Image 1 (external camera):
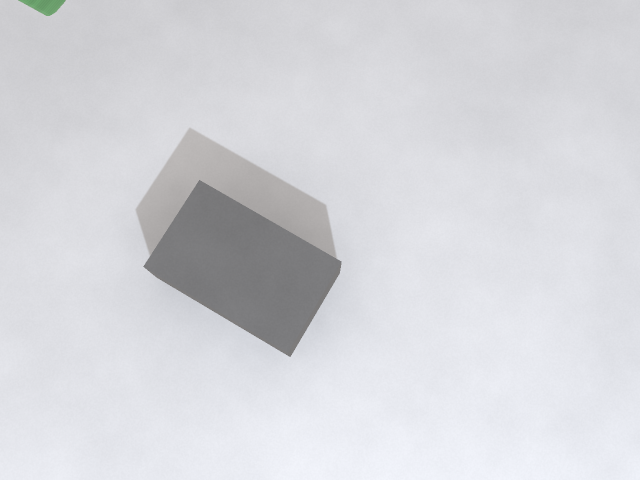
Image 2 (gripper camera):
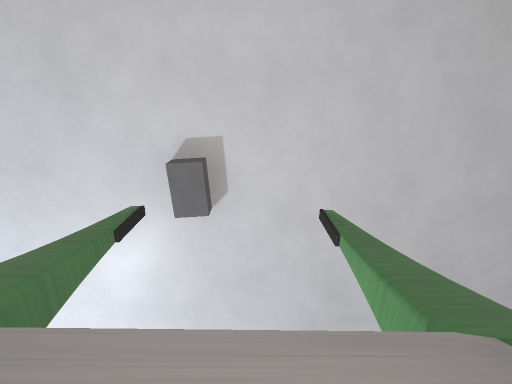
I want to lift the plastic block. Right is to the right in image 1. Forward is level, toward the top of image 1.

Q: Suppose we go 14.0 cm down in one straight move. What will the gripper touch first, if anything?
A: Nothing
